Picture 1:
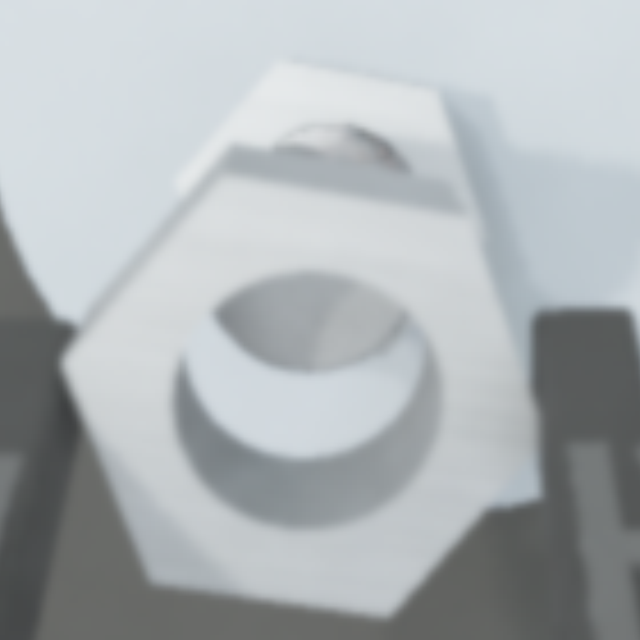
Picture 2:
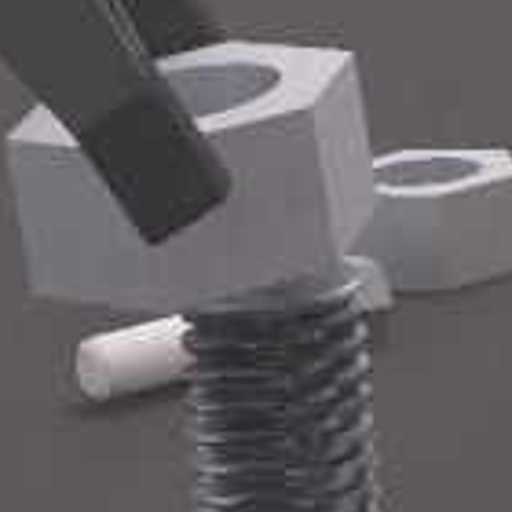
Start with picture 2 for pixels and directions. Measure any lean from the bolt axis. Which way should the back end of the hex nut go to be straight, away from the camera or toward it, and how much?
Away from the camera, 3 degrees.
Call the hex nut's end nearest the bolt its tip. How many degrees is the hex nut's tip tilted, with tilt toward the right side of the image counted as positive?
6°
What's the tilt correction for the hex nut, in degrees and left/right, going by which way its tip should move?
6° left
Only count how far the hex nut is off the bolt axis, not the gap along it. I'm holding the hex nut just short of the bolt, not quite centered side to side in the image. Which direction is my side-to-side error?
Leftward.
